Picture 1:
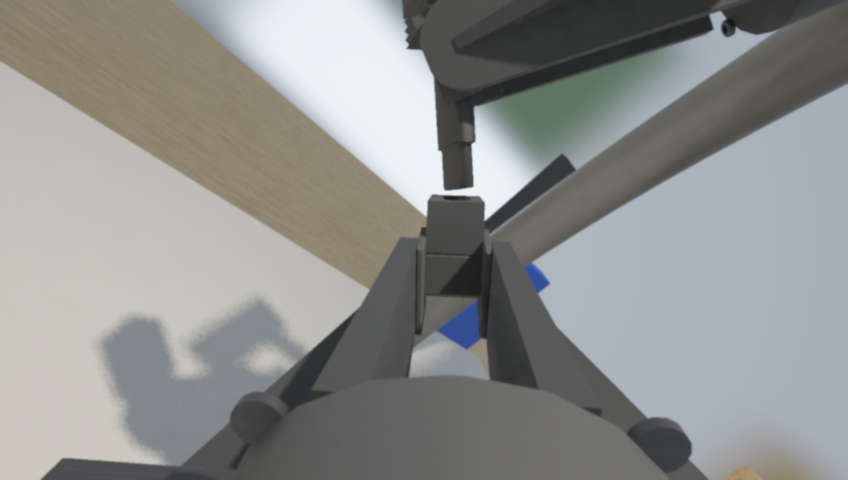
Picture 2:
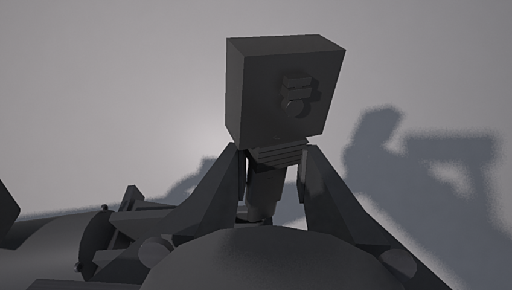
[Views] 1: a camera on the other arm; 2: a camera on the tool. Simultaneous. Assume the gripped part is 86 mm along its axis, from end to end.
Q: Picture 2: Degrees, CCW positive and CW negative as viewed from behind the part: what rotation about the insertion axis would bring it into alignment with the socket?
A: -21°
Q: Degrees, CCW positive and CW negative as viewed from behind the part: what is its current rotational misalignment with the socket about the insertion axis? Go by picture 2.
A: 21°
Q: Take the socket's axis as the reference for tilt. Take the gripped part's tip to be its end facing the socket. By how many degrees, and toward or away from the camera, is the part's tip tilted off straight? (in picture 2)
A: 6 degrees, toward the camera.
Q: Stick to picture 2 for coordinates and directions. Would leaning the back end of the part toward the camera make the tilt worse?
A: No
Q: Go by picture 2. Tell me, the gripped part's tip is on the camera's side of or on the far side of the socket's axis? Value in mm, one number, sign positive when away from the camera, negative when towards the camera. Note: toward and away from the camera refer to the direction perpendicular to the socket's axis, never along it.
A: -0.6
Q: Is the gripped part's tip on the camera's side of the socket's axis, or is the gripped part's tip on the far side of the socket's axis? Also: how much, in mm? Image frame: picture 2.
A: Camera's side, 0.6 mm
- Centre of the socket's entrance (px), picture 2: (248, 217)
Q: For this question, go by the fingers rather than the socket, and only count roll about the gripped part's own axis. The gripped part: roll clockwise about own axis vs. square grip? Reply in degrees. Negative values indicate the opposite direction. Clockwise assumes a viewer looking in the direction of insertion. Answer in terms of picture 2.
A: -26
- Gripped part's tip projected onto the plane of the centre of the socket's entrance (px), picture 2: (260, 217)
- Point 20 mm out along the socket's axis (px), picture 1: (459, 120)
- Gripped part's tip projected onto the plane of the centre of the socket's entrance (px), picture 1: (458, 196)
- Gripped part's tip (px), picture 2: (260, 215)
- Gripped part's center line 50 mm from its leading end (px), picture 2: (272, 135)
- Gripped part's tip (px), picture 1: (458, 189)
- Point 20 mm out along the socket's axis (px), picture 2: (247, 193)
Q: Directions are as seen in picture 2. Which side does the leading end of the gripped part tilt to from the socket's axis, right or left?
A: Left
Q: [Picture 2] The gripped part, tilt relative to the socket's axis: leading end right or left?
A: Left
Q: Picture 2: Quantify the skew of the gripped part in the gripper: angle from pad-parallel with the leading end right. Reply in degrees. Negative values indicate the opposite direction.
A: -5
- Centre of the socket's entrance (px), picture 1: (455, 197)
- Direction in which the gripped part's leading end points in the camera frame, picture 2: [-0.08, 0.79, 0.61]
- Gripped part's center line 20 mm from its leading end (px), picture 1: (454, 116)
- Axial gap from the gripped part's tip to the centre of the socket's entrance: 2.0 mm
